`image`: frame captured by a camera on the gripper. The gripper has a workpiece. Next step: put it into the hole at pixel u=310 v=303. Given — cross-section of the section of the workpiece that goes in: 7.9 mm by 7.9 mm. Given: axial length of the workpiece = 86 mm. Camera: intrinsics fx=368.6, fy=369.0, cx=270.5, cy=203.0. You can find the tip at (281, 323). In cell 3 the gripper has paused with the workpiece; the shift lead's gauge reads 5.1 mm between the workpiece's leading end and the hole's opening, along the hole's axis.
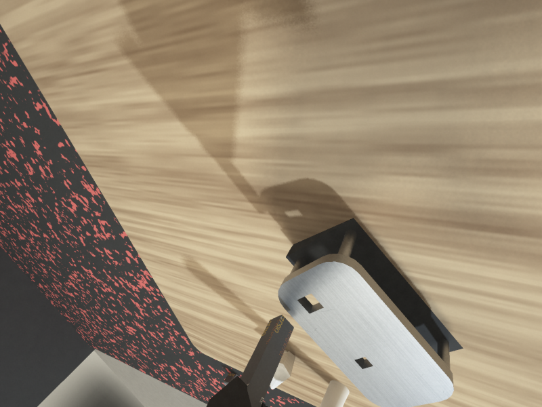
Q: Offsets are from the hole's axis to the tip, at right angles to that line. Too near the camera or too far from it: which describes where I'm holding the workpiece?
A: Too far from it.
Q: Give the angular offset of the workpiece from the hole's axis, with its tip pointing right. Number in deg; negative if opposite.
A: 0
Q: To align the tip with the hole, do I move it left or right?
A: Right
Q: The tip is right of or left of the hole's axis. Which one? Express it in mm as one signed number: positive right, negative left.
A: -7.6
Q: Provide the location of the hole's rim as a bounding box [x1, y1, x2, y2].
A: [297, 293, 323, 313]
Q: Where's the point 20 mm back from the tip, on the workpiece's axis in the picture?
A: (264, 361)
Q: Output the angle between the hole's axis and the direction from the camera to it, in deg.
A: 46
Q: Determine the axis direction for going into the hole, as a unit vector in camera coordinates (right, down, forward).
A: [0.36, -0.46, 0.81]
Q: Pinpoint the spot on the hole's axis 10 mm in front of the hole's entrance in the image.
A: (303, 321)
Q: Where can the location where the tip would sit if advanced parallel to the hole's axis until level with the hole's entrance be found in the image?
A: (285, 315)
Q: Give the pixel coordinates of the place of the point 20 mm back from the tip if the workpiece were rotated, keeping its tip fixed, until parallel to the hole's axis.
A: (264, 361)
